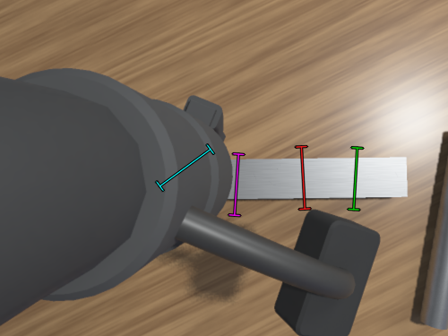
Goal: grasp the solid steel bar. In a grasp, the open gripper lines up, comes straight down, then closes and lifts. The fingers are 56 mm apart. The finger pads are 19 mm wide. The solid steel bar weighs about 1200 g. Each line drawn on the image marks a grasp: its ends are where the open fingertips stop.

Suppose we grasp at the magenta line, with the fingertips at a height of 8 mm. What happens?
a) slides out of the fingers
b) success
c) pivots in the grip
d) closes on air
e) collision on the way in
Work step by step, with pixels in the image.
Open fingertips: (234, 215) and (238, 154)
Way in: clear.
The fingers overlap it by 17 mm from their tips.
Width at the pads: 36 mm
Once gripped, the pads press on it about 5° from head-on.
Weight: about 1200 g
Center of mass: (303, 177), 61 mm horizontally from the middle of where it's gripped
That's more twist than the pads can resist.
Answer: c
